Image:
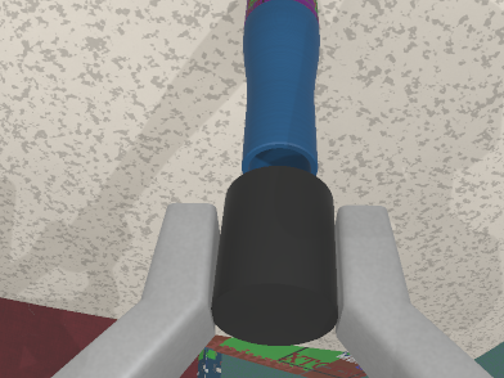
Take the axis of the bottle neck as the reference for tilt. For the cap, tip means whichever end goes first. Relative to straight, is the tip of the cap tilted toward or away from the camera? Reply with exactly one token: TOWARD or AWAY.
AWAY
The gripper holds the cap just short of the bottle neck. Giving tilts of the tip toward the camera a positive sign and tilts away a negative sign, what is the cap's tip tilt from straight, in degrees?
-3.3°
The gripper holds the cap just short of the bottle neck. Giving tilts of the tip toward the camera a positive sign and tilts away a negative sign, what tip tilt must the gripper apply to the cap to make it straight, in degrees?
+3.3°
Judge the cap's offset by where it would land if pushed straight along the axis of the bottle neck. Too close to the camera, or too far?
Too far.
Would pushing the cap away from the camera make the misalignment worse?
Yes
